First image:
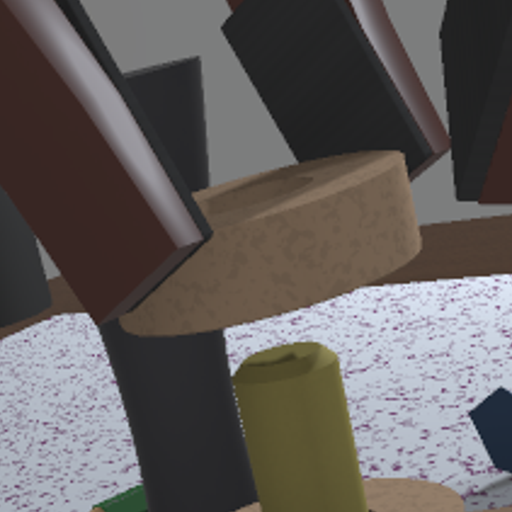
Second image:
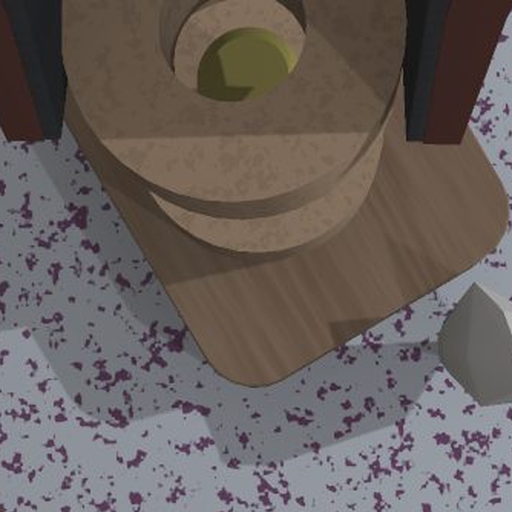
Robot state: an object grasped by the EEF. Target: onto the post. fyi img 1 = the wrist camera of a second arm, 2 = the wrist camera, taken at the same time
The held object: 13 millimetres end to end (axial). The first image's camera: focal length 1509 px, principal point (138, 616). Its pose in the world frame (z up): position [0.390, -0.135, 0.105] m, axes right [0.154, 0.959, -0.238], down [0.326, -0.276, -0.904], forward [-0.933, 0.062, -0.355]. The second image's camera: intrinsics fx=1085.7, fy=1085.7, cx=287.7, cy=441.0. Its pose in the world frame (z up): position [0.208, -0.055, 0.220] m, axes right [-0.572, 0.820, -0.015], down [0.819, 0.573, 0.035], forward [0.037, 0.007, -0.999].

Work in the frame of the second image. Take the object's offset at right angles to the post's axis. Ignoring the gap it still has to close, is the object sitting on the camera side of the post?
Yes
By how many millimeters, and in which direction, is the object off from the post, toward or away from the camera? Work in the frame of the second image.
0.8 mm toward the camera
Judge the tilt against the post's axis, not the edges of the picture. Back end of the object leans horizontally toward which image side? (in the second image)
Left
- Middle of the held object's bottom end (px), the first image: (269, 285)
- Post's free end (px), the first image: (281, 353)
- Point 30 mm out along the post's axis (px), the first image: (238, 147)
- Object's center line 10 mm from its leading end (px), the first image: (252, 216)
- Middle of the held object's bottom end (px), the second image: (241, 60)
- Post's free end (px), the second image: (248, 76)
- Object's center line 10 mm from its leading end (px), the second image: (234, 35)
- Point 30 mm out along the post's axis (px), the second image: (236, 1)
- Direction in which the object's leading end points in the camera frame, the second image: [0.05, -0.02, 1.00]
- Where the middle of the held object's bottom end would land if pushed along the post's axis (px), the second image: (245, 82)
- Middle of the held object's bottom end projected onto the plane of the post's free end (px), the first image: (283, 354)
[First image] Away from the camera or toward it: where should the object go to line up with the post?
Away from it
